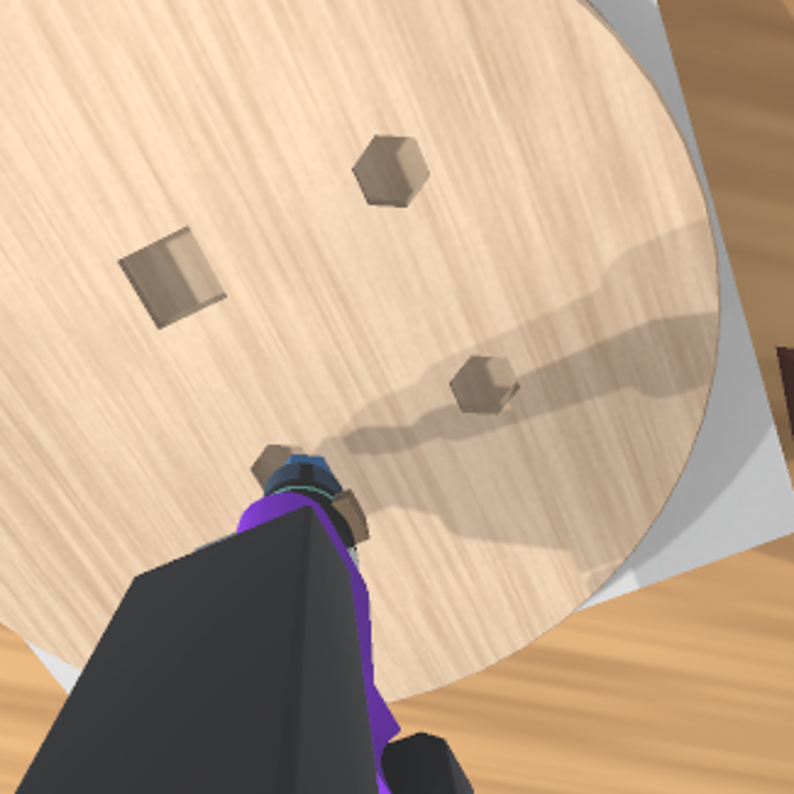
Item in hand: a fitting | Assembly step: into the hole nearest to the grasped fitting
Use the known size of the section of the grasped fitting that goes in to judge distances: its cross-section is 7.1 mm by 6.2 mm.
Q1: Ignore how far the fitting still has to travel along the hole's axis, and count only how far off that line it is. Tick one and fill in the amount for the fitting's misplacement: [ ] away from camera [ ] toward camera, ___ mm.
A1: Toward camera, 2 mm

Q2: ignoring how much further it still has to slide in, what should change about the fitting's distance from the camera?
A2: make it farther

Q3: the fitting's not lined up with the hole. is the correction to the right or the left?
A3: to the left

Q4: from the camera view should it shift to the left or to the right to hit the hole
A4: to the left
